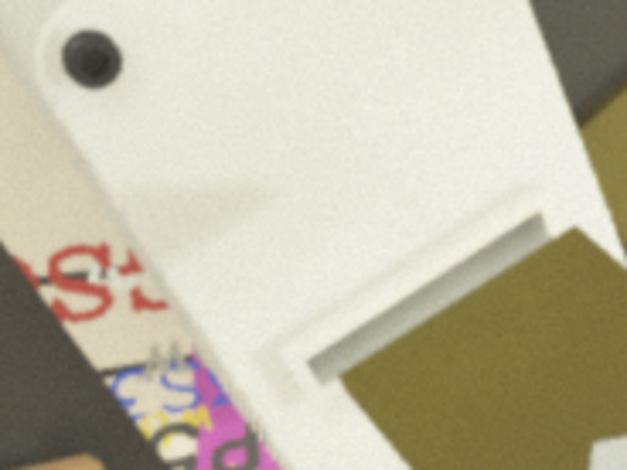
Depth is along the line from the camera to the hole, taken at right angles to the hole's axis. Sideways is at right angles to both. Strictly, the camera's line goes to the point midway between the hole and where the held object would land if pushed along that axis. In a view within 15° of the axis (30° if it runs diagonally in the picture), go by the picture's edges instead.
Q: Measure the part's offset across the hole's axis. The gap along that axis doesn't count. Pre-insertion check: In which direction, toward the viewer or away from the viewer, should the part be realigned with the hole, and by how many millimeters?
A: Away from the viewer, 7.0 mm
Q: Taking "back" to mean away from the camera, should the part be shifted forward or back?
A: back
